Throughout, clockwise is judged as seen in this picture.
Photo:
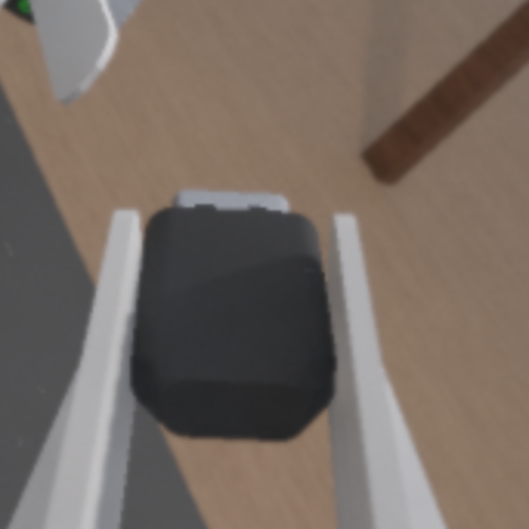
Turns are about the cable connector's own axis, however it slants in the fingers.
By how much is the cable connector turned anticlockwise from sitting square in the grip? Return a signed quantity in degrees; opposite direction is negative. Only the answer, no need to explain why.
-2
